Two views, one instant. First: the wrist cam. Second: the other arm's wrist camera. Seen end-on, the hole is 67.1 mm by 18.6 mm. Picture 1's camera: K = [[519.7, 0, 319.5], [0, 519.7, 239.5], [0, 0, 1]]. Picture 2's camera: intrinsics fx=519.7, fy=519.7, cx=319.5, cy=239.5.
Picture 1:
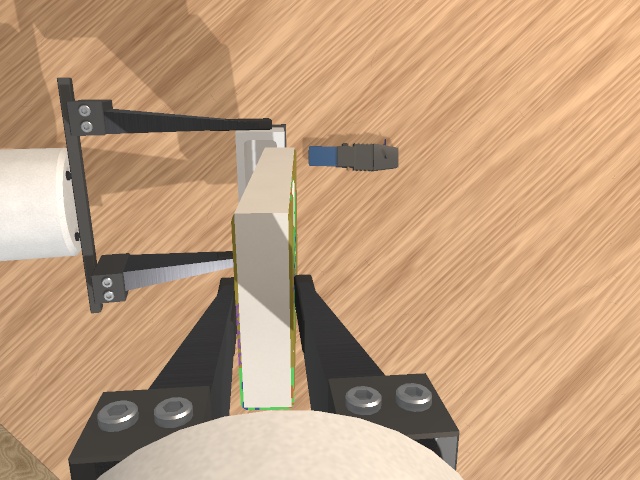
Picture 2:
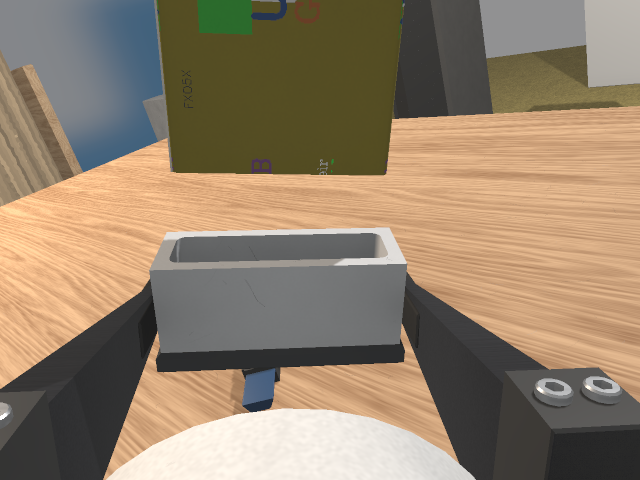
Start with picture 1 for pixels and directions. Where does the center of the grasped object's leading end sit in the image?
(280, 208)
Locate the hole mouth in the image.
(262, 198)
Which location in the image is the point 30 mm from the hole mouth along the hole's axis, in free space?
(260, 210)
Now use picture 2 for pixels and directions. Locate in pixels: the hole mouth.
(280, 246)
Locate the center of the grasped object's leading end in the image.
(280, 164)
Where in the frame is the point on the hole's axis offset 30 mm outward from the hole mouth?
(278, 154)
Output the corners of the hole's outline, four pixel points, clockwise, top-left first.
(177, 237), (379, 232), (390, 257), (167, 263)
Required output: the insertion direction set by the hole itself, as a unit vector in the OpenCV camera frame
[-0.01, 0.91, 0.42]
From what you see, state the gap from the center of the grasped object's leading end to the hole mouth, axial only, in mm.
23.9
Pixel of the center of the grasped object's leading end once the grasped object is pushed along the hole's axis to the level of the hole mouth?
(282, 233)
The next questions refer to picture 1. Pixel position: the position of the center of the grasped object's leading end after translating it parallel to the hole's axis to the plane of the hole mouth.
(280, 199)
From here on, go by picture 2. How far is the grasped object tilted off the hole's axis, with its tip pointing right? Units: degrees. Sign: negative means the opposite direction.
-1
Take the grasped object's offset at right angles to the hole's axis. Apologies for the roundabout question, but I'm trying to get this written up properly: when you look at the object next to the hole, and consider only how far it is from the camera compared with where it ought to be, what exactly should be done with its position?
Move it closer to the camera
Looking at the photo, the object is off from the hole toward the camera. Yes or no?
No
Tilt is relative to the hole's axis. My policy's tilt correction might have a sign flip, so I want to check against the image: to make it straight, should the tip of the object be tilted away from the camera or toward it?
The tip should be tilted toward the camera.
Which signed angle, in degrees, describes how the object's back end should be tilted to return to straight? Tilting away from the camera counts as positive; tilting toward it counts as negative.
+3°
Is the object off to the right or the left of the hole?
It's off to the right.
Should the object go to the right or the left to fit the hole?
It should go to the left.
